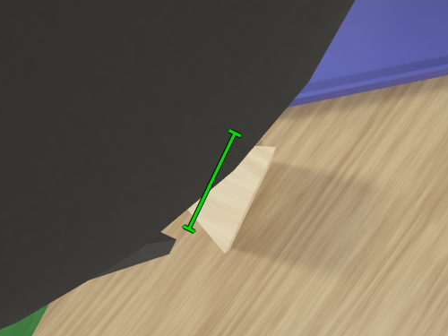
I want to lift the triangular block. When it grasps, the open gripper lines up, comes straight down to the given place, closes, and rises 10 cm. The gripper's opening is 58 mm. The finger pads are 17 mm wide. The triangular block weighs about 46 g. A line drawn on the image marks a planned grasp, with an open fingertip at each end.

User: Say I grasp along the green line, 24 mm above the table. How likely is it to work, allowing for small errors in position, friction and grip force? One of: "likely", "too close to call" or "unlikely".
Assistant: likely
